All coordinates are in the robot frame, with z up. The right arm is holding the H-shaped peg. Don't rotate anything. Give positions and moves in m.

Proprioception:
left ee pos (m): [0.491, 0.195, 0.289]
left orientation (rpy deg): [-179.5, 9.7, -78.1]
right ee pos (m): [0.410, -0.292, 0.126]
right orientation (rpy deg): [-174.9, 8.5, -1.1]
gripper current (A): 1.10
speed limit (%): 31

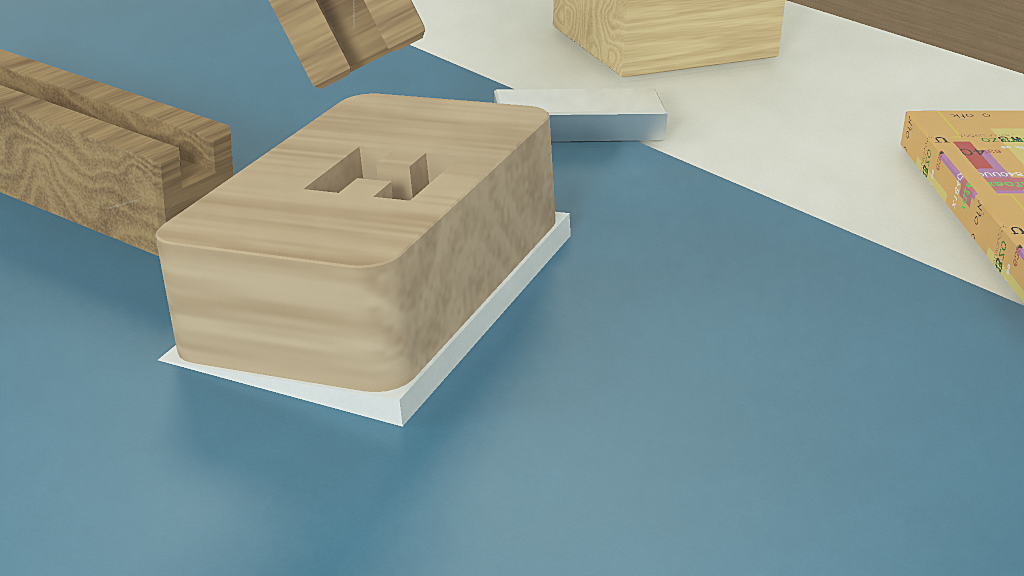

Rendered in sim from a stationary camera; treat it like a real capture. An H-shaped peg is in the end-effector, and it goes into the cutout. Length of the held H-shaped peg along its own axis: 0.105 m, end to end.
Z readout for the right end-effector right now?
0.126 m
